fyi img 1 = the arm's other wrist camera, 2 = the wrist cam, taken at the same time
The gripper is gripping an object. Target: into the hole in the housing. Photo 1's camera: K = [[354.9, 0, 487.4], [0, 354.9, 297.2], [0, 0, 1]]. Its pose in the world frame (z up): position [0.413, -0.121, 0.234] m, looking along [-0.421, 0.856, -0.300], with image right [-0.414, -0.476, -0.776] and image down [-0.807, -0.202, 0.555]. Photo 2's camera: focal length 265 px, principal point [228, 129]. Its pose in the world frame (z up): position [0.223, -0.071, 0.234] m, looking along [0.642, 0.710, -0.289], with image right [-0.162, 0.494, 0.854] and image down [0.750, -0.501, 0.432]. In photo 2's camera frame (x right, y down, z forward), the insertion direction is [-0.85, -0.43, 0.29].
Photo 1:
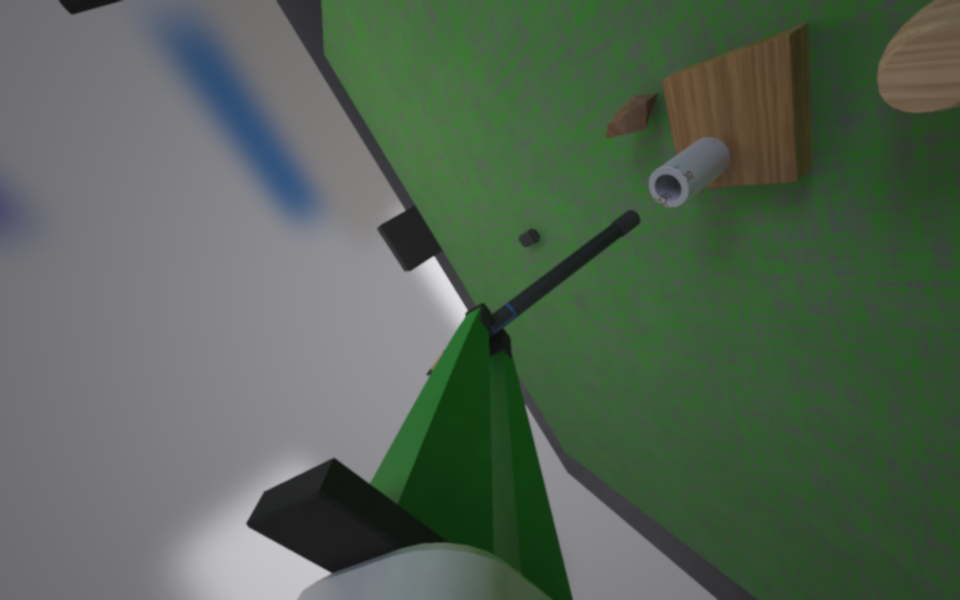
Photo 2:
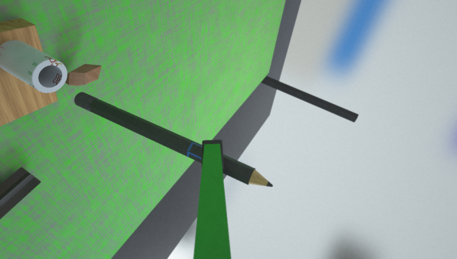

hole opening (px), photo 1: [667, 188]
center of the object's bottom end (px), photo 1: [634, 216]
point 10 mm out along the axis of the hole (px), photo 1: [656, 196]
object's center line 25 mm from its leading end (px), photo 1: [601, 241]
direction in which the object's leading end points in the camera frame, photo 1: [0.78, -0.58, 0.23]
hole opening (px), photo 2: [50, 76]
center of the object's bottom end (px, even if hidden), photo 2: [79, 98]
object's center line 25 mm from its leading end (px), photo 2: [108, 111]
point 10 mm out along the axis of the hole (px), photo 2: [60, 82]
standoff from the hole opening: 34.4 mm
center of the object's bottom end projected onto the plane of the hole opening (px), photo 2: [45, 78]
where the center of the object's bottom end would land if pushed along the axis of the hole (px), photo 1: [673, 187]

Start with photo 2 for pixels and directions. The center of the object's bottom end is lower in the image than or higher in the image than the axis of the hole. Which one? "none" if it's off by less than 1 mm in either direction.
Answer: lower

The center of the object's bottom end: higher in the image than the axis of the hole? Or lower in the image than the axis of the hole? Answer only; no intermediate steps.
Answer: lower

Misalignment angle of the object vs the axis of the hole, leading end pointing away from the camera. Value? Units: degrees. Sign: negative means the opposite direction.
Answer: 0

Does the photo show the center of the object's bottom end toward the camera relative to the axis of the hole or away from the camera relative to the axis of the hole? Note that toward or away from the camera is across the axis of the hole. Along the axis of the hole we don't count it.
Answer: toward

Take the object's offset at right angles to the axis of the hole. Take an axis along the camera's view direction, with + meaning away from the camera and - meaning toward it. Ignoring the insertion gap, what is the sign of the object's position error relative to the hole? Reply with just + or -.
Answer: -
